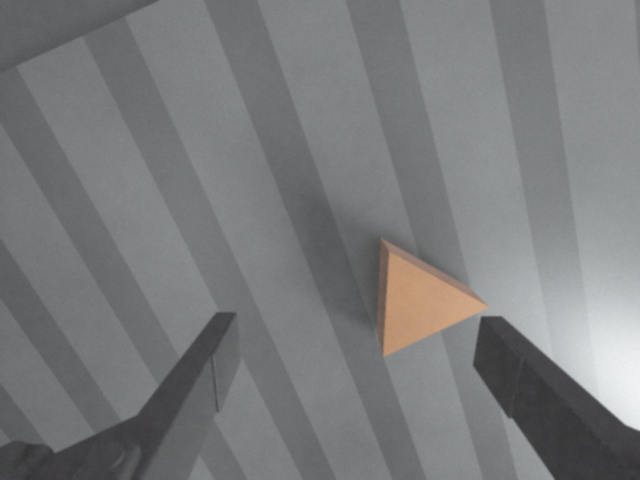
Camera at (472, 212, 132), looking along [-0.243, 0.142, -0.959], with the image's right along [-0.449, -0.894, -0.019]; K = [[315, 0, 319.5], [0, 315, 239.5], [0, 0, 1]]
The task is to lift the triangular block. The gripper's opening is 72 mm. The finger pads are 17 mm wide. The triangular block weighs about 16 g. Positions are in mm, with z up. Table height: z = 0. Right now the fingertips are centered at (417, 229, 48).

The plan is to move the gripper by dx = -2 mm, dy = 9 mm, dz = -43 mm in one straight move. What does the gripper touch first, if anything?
The triangular block

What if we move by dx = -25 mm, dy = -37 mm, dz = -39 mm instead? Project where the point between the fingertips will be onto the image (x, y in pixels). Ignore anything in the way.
(452, 297)

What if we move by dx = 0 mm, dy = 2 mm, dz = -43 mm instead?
(342, 284)

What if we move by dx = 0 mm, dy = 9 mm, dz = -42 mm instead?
(329, 290)
